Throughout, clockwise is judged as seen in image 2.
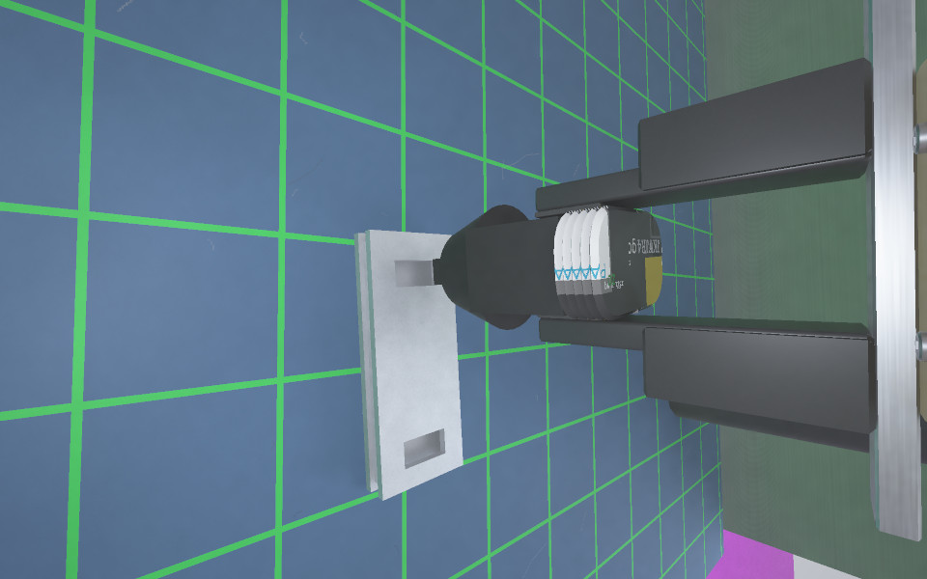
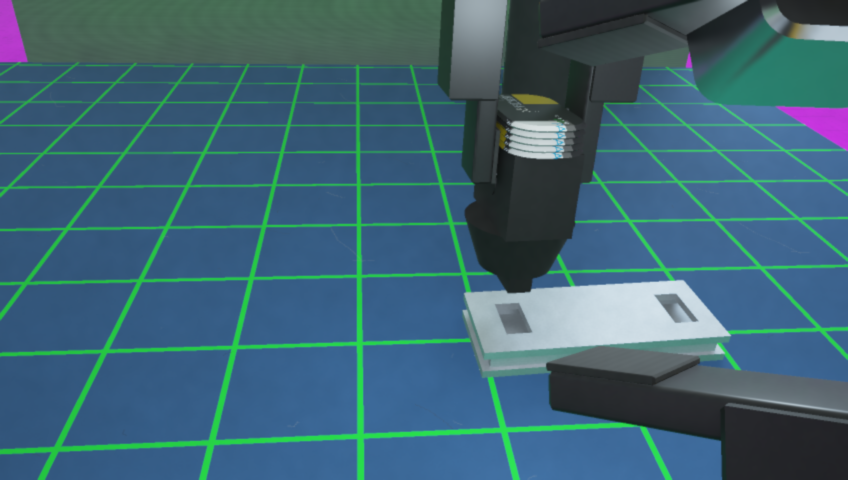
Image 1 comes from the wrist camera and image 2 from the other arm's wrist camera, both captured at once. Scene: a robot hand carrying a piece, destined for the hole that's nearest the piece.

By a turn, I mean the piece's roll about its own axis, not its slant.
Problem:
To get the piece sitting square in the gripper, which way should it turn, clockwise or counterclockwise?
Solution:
Clockwise
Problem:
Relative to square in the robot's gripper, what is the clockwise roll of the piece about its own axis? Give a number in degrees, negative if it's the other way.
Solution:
-3
